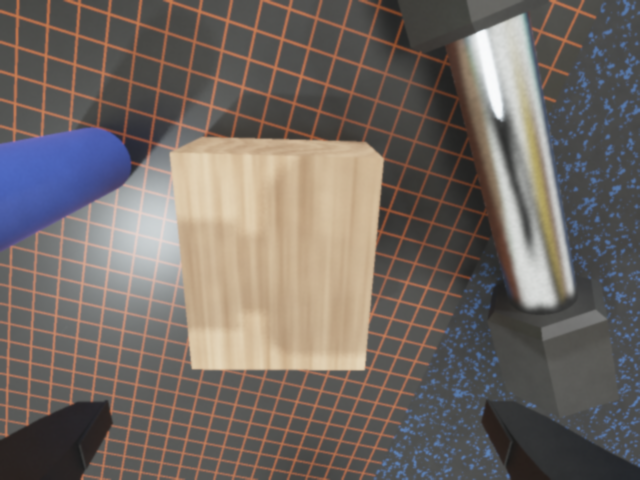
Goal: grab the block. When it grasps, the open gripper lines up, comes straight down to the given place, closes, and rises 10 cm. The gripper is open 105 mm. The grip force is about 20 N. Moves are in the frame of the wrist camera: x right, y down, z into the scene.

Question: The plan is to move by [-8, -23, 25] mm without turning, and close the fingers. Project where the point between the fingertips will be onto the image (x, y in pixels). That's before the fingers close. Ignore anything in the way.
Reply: [281, 313]

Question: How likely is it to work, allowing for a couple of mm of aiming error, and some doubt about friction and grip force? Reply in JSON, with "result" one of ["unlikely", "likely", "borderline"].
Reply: {"result": "borderline"}

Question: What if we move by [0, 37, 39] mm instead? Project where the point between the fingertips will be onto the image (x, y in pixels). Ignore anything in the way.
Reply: [306, 464]

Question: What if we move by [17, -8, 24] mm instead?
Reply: [354, 357]
